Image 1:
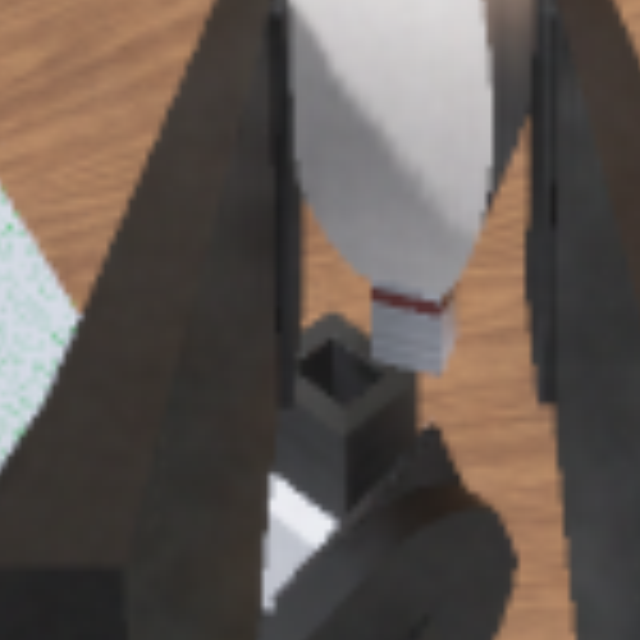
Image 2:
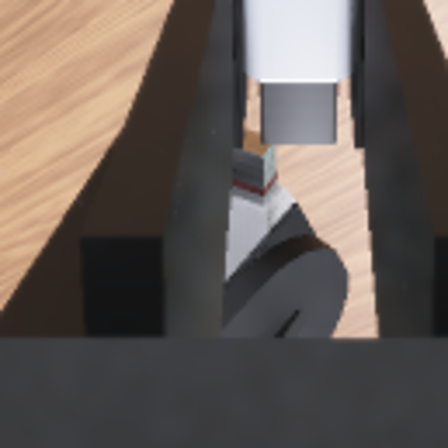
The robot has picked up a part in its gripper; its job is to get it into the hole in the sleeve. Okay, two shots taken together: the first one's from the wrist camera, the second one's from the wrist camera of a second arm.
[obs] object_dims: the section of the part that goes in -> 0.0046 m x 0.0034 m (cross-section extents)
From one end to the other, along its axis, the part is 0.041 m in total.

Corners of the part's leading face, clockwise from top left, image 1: [389, 324], [456, 340], [441, 377], [372, 361]

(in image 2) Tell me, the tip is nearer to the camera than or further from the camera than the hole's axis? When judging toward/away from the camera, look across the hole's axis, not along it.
Further

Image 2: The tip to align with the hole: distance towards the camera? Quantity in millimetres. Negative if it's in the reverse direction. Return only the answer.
+1.8
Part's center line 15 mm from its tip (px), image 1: [414, 178]
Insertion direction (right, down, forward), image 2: [0.00, -0.84, -0.55]
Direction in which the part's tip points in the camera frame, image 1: [0.01, 0.79, 0.61]

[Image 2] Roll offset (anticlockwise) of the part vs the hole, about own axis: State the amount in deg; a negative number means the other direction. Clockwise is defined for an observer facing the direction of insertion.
+26
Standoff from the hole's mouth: 4.6 mm

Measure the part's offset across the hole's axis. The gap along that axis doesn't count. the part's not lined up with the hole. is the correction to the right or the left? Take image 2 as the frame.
to the right
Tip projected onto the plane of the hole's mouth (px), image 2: [251, 112]
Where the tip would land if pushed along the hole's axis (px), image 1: [415, 400]

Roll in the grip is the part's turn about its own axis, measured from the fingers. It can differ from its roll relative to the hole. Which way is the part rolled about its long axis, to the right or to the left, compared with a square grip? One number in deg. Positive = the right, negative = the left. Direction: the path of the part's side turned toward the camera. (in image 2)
+18
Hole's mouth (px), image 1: [337, 371]
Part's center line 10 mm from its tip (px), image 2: [254, 201]
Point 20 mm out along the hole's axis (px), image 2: [298, 242]
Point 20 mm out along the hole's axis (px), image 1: [331, 144]
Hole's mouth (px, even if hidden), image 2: [298, 122]
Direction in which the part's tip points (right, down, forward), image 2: [0.00, -0.84, -0.55]
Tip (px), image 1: [414, 350]
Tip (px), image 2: [252, 141]
